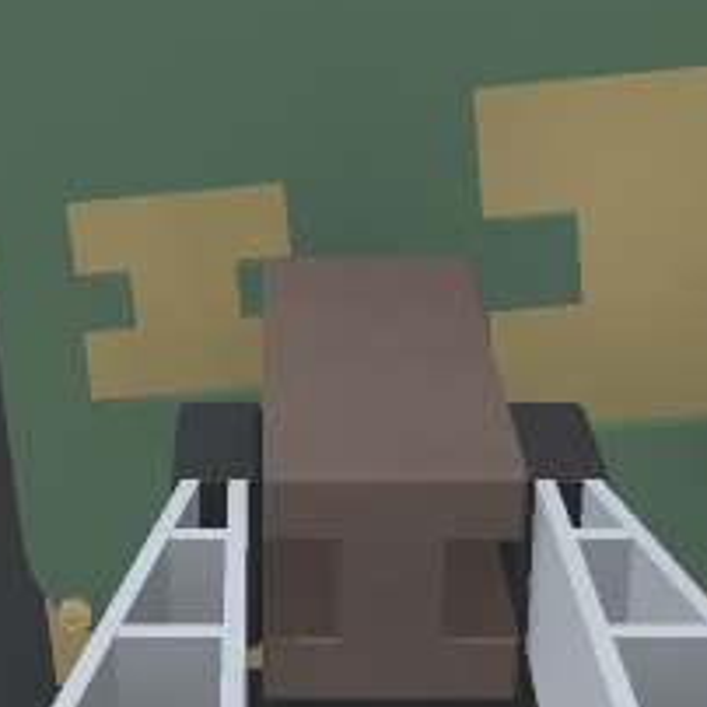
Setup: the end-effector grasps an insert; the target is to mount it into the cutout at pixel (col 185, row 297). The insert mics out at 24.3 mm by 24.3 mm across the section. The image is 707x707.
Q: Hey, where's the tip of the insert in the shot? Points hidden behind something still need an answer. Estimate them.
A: (361, 348)
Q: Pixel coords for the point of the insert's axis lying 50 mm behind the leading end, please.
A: (390, 576)
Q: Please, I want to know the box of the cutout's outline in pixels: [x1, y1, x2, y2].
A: [67, 184, 300, 406]
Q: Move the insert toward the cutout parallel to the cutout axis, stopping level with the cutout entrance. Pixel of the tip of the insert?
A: (356, 319)
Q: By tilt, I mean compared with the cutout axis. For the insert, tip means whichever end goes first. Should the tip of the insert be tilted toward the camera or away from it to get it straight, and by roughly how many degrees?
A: Away from the camera, 4°
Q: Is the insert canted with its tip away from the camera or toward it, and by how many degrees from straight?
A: Tip toward the camera, 4°
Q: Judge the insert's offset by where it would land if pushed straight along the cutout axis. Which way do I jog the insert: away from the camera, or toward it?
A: toward
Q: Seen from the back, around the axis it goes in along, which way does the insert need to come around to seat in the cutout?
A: Counterclockwise
